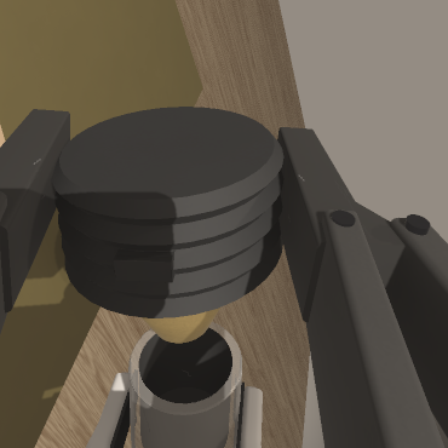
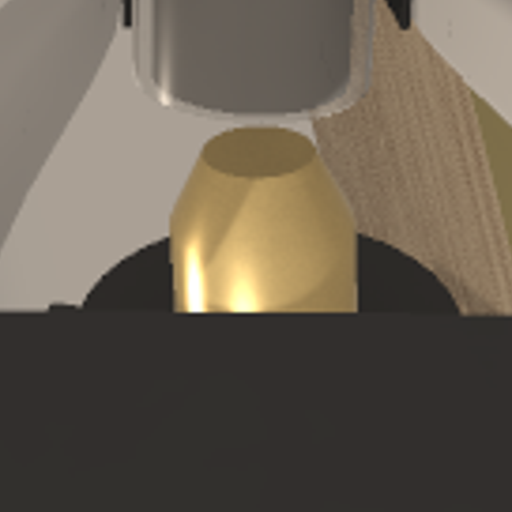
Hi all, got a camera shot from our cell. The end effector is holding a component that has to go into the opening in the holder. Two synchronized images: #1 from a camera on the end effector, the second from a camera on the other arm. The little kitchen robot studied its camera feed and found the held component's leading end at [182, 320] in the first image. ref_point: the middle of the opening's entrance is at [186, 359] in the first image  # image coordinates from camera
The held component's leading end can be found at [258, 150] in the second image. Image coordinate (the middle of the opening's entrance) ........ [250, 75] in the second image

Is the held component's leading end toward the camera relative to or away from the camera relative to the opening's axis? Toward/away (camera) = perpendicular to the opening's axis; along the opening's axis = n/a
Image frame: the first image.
Away
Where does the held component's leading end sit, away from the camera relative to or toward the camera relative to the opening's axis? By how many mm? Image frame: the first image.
2 mm away
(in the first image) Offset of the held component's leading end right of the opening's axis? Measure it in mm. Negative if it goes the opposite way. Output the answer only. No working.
-1
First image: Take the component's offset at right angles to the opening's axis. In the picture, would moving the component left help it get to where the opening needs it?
No
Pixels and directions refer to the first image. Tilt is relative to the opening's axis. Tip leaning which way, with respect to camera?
Toward the camera.
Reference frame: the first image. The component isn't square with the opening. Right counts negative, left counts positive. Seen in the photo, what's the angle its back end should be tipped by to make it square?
-4°
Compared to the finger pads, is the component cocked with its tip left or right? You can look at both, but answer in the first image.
Right
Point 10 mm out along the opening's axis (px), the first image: [186, 333]
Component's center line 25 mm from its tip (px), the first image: [176, 246]
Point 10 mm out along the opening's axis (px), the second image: [248, 141]
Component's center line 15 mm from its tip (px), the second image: [262, 242]
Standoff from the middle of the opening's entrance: 12 mm
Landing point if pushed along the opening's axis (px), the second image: [260, 69]
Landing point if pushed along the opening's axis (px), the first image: [181, 352]
